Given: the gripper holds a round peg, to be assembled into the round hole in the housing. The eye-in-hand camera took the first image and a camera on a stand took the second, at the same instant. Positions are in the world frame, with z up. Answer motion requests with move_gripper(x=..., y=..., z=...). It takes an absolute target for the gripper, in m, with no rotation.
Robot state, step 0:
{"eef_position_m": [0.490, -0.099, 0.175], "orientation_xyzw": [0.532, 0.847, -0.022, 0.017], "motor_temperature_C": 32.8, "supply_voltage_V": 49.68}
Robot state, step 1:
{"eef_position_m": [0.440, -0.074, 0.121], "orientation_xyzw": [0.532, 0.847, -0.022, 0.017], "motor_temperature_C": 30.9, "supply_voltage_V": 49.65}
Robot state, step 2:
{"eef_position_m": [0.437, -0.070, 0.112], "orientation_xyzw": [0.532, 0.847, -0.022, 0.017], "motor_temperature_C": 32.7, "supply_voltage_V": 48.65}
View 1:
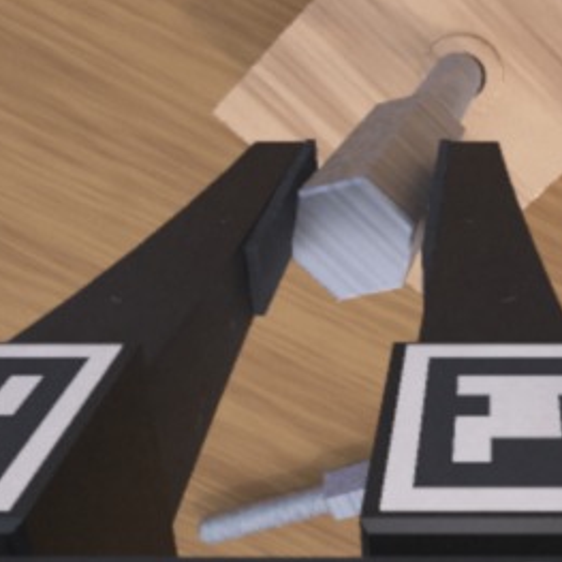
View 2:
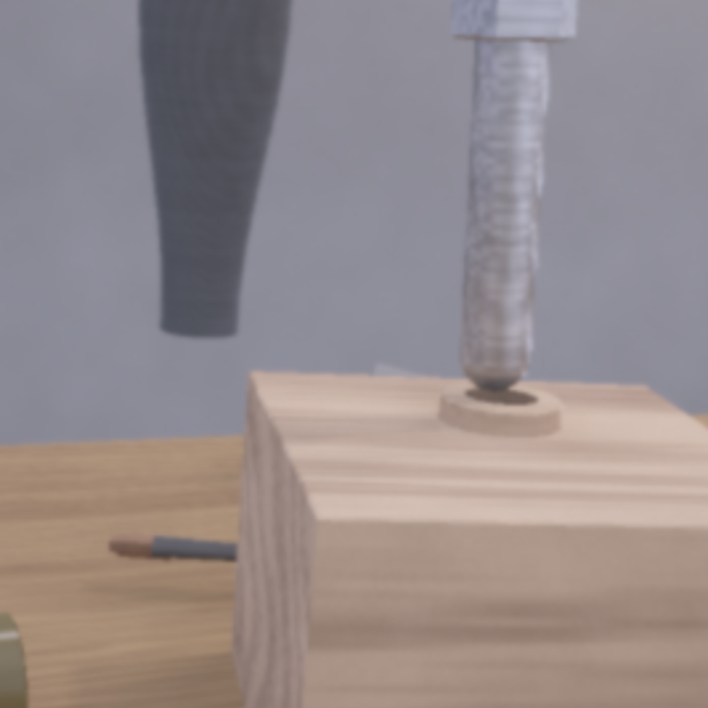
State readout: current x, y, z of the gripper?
[0.437, -0.070, 0.112]

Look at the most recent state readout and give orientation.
[0.532, 0.847, -0.022, 0.017]

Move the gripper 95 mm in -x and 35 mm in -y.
move_gripper(x=0.342, y=-0.105, z=0.112)
